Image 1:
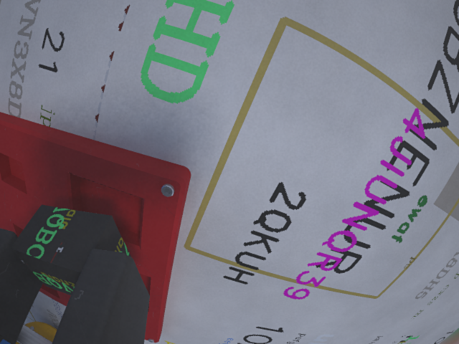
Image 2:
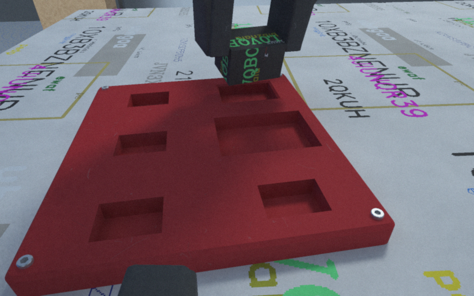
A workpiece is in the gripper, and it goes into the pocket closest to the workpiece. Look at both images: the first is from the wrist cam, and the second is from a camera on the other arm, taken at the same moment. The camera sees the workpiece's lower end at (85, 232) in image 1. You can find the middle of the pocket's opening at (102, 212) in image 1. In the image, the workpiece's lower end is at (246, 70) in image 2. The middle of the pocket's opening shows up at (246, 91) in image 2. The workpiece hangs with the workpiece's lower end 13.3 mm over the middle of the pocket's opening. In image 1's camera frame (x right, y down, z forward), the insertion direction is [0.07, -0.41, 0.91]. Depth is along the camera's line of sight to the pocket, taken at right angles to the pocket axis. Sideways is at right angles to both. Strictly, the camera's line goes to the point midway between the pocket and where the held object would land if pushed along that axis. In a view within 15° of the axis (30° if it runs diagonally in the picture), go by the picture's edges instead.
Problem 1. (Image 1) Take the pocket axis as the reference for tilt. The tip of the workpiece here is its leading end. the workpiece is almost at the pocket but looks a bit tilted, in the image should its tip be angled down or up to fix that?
its tip should be angled down.

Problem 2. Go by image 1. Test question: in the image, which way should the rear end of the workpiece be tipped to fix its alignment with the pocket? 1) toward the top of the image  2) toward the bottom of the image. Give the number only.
1

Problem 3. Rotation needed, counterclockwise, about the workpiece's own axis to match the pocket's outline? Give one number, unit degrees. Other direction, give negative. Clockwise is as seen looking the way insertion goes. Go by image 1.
-13.9

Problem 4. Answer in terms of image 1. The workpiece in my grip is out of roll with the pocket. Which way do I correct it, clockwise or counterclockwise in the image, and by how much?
Clockwise, by 13.9°.

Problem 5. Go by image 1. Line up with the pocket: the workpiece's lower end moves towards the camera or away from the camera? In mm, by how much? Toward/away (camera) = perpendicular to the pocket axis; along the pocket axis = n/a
0.3 mm towards

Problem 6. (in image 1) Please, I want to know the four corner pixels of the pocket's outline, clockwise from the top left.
(68, 174), (141, 200), (138, 247), (73, 222)

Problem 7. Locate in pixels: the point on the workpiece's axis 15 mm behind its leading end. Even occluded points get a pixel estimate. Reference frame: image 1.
(68, 265)

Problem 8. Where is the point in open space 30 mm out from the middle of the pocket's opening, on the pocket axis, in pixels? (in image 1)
(61, 262)

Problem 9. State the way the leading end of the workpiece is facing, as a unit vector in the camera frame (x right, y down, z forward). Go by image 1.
[0.06, -0.59, 0.81]

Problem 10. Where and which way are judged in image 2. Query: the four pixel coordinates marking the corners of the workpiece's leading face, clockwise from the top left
(214, 64), (262, 57), (279, 77), (228, 86)

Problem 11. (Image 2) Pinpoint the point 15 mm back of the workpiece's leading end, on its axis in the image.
(249, 47)

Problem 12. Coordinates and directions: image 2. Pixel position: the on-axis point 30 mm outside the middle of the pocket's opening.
(247, 42)

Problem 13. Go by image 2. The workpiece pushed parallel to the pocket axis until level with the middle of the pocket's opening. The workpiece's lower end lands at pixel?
(246, 91)

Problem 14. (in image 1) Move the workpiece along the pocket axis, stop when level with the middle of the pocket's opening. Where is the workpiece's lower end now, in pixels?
(102, 213)

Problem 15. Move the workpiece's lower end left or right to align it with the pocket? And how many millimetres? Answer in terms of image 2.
0.1 mm right

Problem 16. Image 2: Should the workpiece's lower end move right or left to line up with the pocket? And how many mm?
0.1 mm right
